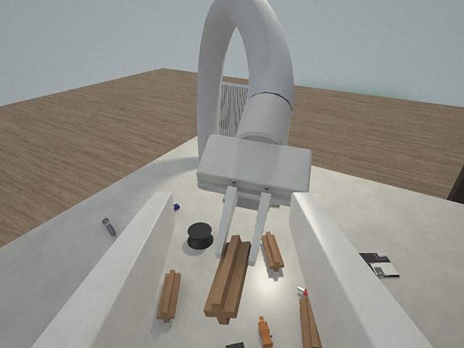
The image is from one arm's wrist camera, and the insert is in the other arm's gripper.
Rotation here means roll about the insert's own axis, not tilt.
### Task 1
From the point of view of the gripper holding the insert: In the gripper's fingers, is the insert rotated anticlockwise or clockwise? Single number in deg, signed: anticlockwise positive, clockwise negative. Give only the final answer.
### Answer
-19
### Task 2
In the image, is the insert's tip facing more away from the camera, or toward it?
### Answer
Toward
